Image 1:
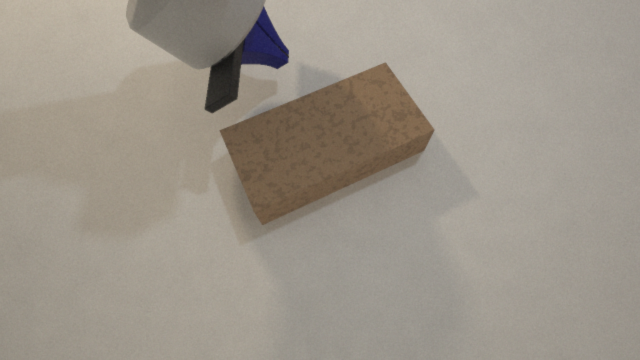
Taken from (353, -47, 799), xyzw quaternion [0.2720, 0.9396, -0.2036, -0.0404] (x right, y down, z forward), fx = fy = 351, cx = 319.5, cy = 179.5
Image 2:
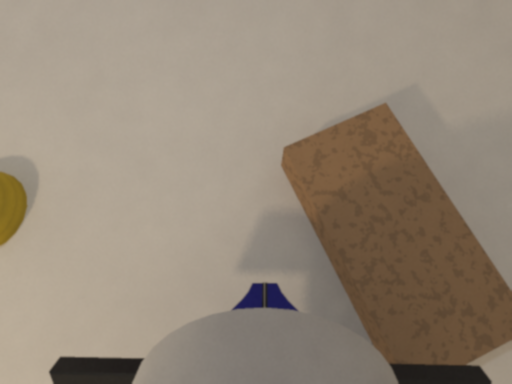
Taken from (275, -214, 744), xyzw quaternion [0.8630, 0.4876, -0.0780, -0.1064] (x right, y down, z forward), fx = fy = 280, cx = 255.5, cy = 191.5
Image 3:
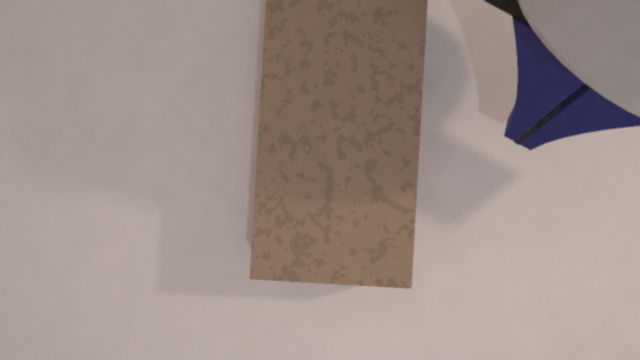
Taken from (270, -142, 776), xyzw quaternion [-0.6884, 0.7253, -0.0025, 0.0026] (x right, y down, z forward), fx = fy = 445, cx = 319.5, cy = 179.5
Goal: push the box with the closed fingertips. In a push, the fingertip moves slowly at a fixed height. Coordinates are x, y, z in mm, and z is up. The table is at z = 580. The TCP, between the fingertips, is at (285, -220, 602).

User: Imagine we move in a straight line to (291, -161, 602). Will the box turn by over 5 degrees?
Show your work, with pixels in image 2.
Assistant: The push goes from (264, 291) to (372, 237).
In image 2, it goes mostly right.
The center of mass is at (385, 232). Projected to the push's height, it's at (392, 230).
The push's line passes through the center of mass.
Pushing right, through the center of mass, slides it with almost no turn.
Answer: No
